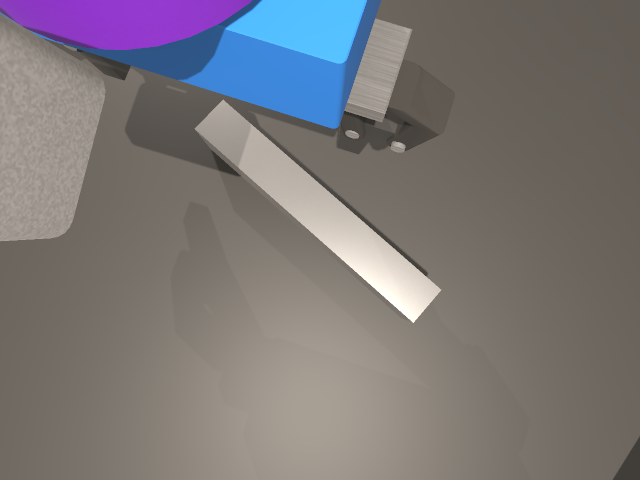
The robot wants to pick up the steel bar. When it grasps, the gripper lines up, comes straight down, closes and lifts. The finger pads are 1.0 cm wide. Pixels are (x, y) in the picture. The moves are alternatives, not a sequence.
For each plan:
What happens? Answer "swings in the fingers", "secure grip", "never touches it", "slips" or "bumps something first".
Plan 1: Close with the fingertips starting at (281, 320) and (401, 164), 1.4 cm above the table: secure grip
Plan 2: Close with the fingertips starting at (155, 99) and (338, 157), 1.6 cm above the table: slips
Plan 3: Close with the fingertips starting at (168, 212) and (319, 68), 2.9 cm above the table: never touches it
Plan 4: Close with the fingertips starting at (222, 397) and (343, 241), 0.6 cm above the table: bumps something first
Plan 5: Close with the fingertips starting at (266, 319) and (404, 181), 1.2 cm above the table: secure grip
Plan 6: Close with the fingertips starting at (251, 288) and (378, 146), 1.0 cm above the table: secure grip
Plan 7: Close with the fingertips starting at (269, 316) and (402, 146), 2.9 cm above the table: never touches it
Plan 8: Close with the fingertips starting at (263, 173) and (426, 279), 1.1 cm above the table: bumps something first
